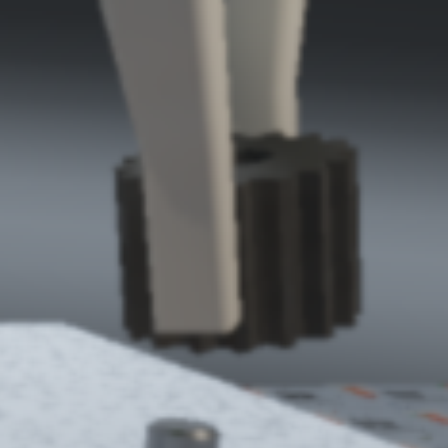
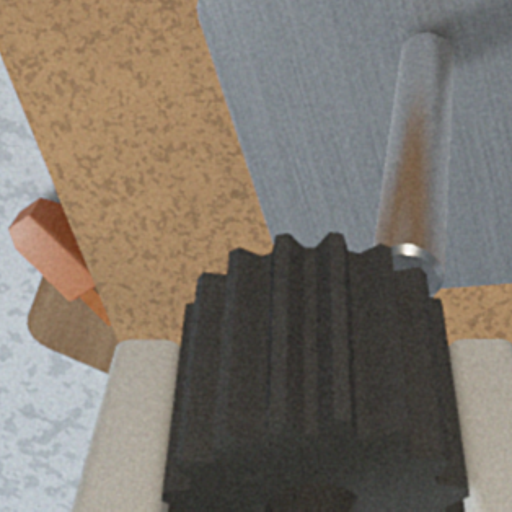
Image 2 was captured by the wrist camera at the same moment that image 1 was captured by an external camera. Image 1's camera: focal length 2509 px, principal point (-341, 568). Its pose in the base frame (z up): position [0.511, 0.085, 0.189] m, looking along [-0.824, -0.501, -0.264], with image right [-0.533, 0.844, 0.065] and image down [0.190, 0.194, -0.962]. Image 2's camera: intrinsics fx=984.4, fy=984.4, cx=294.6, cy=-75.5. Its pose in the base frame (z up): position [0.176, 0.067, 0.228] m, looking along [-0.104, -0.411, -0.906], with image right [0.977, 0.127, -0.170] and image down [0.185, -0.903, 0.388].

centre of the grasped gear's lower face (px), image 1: (241, 320)
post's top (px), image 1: (184, 424)
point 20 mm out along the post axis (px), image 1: (202, 280)
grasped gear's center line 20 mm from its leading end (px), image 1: (235, 179)
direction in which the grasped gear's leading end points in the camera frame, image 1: [0.12, 0.93, 0.35]
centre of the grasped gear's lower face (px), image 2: (313, 321)
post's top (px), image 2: (406, 278)
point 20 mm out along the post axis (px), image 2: (395, 399)
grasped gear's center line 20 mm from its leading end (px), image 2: (315, 482)
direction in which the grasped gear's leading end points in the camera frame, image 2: [0.01, -0.51, 0.86]
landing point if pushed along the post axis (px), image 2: (328, 247)
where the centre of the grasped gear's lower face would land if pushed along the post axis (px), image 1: (229, 415)
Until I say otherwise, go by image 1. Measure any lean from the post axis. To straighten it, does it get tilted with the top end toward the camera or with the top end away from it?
Top away
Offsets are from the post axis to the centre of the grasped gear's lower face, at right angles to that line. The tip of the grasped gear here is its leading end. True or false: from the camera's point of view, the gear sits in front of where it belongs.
False
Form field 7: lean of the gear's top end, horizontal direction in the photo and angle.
Left, 9.3°
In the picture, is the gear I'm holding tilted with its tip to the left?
No
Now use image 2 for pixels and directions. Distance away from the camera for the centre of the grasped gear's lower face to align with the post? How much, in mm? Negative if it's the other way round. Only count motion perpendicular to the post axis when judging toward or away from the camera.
2.9
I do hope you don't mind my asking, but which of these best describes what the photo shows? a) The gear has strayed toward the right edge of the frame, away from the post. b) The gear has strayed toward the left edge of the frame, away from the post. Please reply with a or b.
b
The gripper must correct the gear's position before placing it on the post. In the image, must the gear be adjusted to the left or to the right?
To the right
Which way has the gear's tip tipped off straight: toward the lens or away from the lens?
Toward the lens, by 6.8°.
